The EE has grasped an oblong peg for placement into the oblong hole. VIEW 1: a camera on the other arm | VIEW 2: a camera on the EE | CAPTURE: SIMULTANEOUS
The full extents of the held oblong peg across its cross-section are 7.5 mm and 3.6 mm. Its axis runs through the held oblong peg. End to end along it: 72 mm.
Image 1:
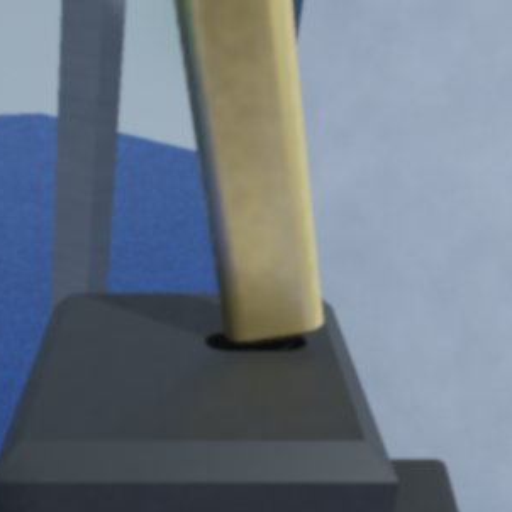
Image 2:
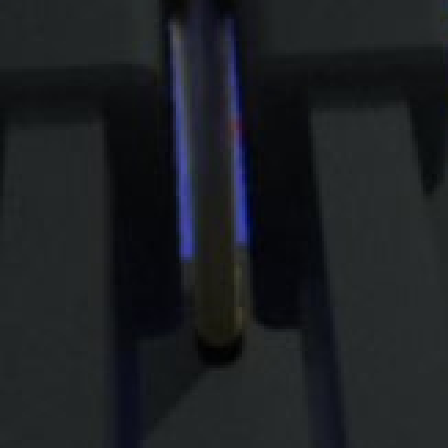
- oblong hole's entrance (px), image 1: (255, 341)
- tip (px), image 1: (274, 333)
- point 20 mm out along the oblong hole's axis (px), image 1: (266, 53)
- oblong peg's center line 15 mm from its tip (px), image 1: (248, 126)
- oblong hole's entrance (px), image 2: (218, 323)
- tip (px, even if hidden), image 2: (217, 303)
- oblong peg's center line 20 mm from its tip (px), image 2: (210, 185)
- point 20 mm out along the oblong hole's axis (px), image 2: (212, 167)
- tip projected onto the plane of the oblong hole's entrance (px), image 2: (217, 307)
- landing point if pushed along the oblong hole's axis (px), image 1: (274, 341)
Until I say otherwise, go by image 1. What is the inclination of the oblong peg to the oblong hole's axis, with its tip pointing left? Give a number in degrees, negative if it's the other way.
-9
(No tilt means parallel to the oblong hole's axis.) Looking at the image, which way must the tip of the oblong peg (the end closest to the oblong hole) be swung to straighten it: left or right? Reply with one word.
left
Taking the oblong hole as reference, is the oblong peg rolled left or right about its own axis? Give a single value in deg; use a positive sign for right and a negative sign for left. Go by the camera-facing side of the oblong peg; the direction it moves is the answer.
0
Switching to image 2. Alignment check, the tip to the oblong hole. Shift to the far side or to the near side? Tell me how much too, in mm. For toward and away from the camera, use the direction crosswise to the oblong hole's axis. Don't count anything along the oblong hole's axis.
1.4 mm to the near side
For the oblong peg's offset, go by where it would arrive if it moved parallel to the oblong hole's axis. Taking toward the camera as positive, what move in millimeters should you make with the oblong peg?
1.4 mm
